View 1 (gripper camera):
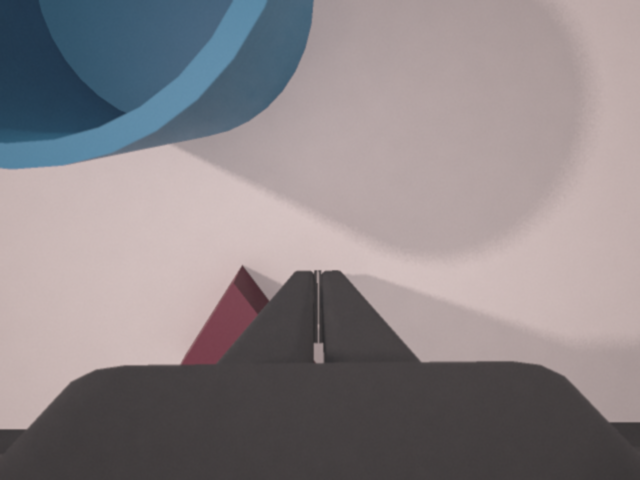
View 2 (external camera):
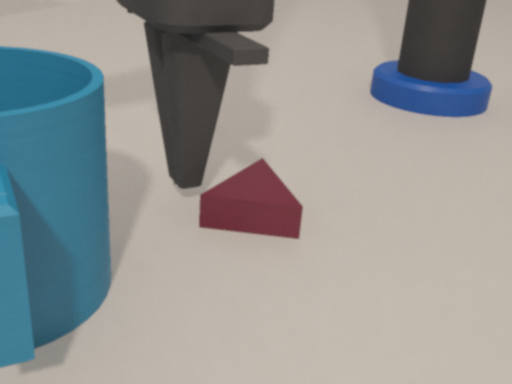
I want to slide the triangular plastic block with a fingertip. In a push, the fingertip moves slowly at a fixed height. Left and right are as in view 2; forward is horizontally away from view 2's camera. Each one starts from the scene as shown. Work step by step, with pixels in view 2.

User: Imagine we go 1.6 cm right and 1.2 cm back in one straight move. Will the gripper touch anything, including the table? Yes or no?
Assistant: Path of the gripper's tip: (185, 182) to (217, 195)
Height above the table: 0.9 cm to 0.9 cm
After 1.1 cm, a finger hits the triangular plastic block at (221, 182).
Answer: Yes

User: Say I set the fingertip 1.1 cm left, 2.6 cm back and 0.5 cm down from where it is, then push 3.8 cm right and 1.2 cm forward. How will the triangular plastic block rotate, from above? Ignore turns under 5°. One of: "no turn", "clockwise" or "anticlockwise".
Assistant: Center of mass: (254, 200)
Path: (151, 215) to (241, 208)
The line of the push goes through the center of mass.
The fingertip meets that side 49° from head-on, so it slides along it, and the force ends up right of the center of mass.
That turns it counterclockwise.
Answer: anticlockwise

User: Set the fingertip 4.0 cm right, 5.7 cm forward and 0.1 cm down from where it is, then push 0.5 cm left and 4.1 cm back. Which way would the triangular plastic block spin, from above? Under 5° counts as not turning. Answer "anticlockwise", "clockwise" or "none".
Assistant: Center of mass: (254, 200)
Path: (267, 146) to (260, 176)
The line of the push goes through the center of mass.
That leaves almost no lever to turn it.
Answer: none

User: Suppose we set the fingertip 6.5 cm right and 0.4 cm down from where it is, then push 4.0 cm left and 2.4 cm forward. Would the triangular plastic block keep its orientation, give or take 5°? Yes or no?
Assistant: Center of mass: (254, 200)
Path: (323, 198) to (239, 172)
Looking along the push, its line passes 2.7 cm right of the center of mass.
Pushing on the right turns it counterclockwise.
Answer: No

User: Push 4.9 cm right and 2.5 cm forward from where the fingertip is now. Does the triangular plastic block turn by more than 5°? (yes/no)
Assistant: Center of mass: (254, 200)
Path: (185, 182) to (287, 167)
Looking along the push, its line passes 2.5 cm left of the center of mass.
Pushing on the left turns it clockwise.
Answer: yes

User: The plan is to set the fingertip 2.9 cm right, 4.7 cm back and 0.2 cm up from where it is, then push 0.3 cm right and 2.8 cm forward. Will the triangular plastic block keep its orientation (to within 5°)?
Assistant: Center of mass: (254, 200)
Path: (246, 233) to (253, 202)
The line of the push goes through the center of mass.
That leaves almost no lever to turn it.
Answer: Yes.
